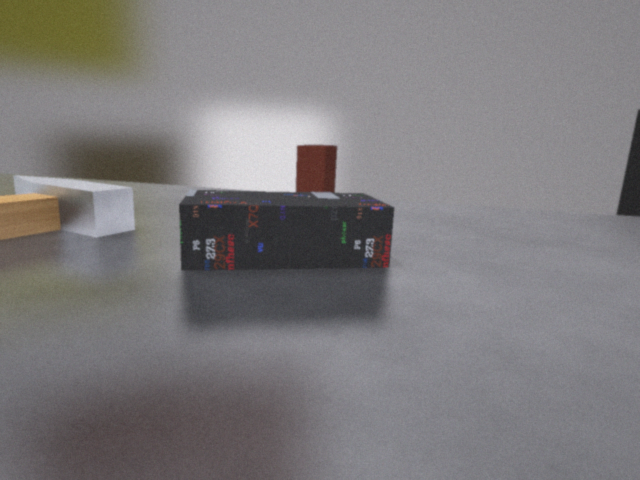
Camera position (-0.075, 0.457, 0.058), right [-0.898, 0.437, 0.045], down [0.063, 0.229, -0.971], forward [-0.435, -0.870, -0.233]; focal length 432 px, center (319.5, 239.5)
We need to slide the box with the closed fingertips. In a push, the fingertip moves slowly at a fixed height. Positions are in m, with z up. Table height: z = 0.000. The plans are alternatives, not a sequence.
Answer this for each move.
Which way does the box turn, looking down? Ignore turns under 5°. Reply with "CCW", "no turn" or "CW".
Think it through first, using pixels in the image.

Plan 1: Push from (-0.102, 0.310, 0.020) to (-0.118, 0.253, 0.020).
Center of mass: (284, 226)
Path: (198, 242) to (208, 212)
Looking along the push, its line passes 0.036 m left of the center of mass.
Pushing on the left turns it clockwise.
Answer: CW

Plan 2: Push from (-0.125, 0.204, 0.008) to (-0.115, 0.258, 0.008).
Center of mass: (284, 226)
Path: (202, 218) to (204, 241)
Looking along the push, its line passes 0.038 m right of the center of mass.
Pushing on the right turns it counterclockwise.
Answer: CCW
